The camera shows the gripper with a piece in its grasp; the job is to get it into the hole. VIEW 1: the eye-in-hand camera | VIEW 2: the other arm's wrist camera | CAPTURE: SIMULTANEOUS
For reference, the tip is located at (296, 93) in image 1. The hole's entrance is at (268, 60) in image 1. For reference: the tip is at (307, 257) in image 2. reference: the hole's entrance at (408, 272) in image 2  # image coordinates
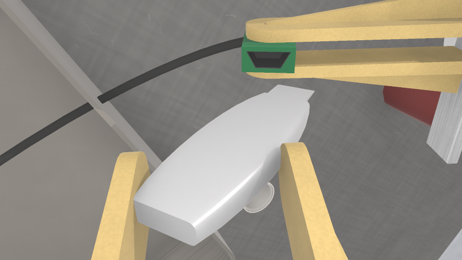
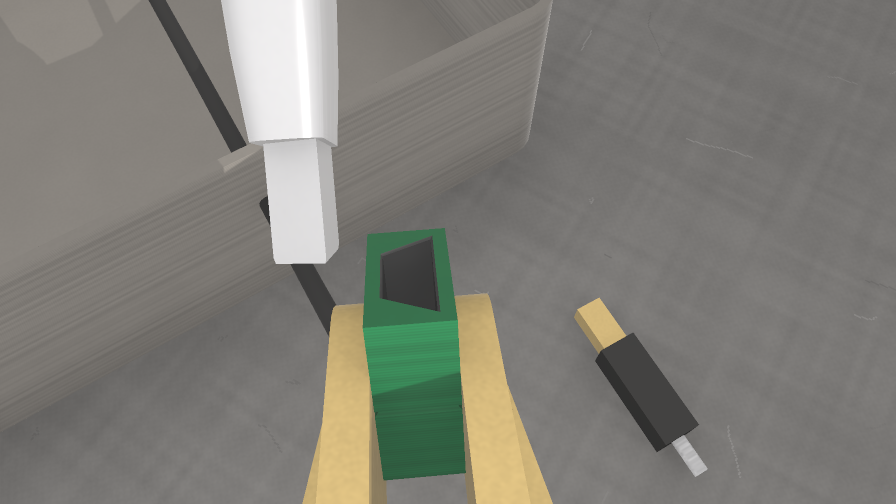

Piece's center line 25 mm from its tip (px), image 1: (268, 120)
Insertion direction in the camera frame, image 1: [0.09, -0.50, 0.86]
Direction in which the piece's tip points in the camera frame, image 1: [0.50, -0.43, 0.75]
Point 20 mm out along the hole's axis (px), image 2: (393, 115)
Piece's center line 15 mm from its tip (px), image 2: (294, 107)
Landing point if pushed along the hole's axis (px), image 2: (321, 333)
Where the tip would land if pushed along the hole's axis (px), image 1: (294, 83)

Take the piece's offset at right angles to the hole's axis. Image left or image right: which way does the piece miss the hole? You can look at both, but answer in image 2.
Image left

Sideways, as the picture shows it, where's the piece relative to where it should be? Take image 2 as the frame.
Too far left

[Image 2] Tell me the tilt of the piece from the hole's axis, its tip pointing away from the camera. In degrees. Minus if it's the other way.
-25

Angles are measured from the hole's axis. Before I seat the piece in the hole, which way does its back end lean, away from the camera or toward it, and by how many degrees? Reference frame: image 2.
Away from the camera, by 25 degrees.

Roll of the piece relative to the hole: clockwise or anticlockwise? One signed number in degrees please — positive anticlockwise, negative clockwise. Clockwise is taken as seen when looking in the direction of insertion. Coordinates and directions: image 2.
+1

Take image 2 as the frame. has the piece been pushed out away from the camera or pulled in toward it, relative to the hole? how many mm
pulled in toward the camera, 10 mm

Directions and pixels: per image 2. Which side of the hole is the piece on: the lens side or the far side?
the lens side
